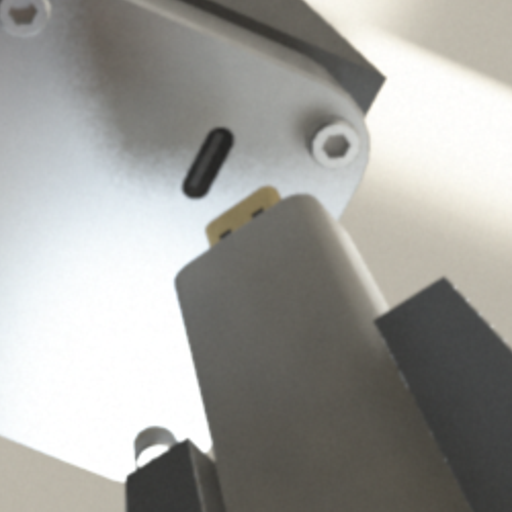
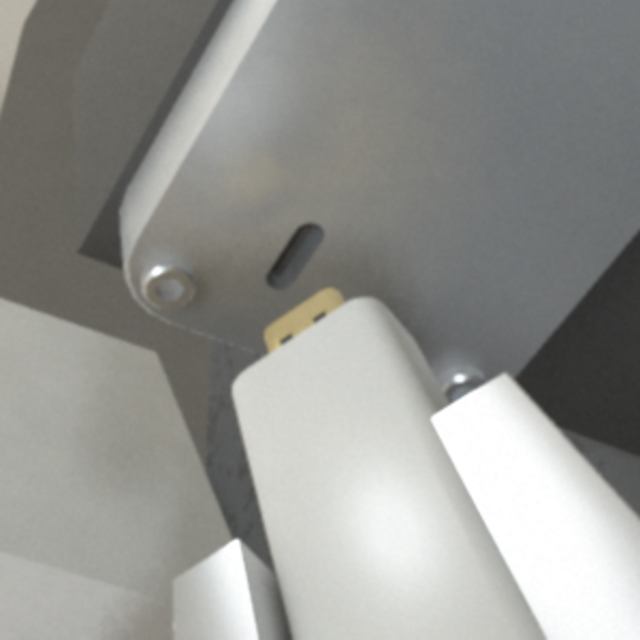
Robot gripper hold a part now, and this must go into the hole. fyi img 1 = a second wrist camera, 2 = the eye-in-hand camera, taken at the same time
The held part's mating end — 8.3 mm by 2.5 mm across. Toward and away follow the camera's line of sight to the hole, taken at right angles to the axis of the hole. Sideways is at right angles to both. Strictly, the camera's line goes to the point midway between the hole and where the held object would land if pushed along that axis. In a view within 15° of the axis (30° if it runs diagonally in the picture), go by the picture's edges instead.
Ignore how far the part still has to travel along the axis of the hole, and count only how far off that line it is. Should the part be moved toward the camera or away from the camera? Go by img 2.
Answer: away from the camera
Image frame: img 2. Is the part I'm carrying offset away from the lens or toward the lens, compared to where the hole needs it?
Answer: It's offset toward the lens.
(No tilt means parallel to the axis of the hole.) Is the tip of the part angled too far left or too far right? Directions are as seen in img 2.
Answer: Too far left
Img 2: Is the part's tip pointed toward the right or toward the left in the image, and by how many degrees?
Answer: Toward the left, 2°
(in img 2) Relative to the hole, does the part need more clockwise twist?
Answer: No.
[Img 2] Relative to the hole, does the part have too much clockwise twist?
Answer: Yes.
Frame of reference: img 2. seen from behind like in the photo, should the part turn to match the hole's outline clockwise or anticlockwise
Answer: anticlockwise
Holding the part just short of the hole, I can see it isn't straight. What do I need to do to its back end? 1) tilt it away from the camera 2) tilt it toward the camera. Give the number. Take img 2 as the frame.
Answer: 1
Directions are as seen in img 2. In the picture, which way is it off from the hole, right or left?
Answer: left
